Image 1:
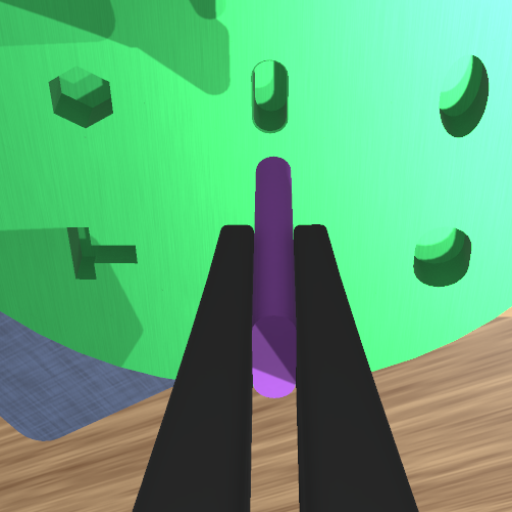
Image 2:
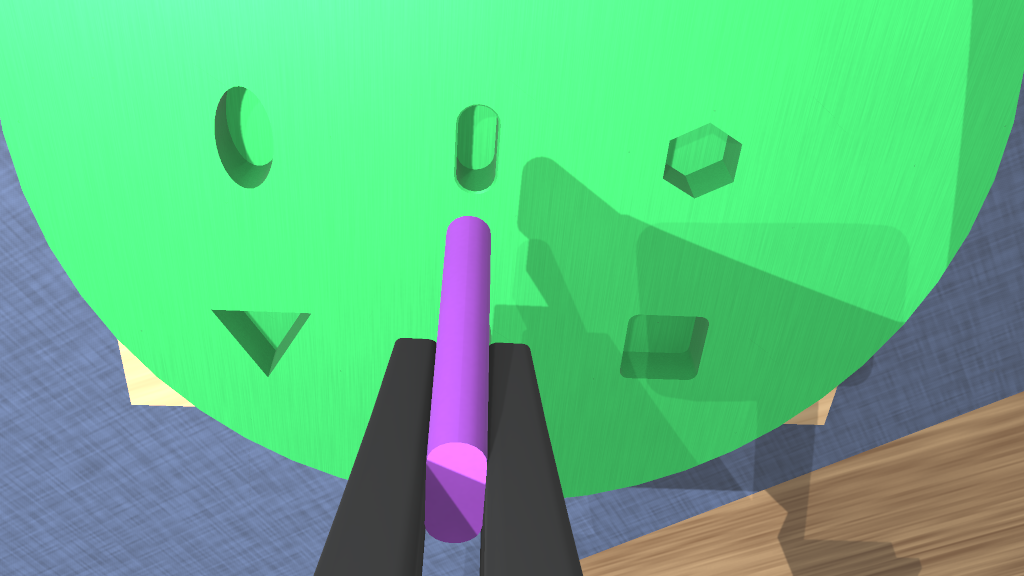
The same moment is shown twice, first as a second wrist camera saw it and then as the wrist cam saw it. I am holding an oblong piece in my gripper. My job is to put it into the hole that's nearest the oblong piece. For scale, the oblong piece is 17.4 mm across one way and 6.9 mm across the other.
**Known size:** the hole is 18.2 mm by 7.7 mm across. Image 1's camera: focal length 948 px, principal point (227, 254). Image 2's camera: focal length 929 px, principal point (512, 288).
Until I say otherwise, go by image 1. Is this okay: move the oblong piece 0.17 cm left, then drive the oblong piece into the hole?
Not yet. Swing the oblong piece's rear end 2° away from the camera, pivoting on its tip. Then make that move, and guide it straight in.
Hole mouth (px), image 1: (269, 97)
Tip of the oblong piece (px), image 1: (273, 194)
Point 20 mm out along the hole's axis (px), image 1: (267, 143)
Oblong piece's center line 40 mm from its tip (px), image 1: (274, 327)
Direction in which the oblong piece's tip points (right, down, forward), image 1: [0.04, -0.59, 0.81]
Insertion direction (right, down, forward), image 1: [0.06, -0.62, 0.78]
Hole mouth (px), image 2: (477, 150)
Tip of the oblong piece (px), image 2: (467, 262)
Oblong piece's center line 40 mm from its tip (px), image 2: (457, 449)
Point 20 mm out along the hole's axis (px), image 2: (477, 201)
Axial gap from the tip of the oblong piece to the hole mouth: 3.95 cm
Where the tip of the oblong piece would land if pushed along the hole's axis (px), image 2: (468, 151)
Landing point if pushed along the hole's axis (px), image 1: (277, 96)
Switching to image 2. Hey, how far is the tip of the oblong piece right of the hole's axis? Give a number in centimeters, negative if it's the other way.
-0.17
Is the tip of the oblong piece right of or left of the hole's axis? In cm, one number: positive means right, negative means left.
-0.17
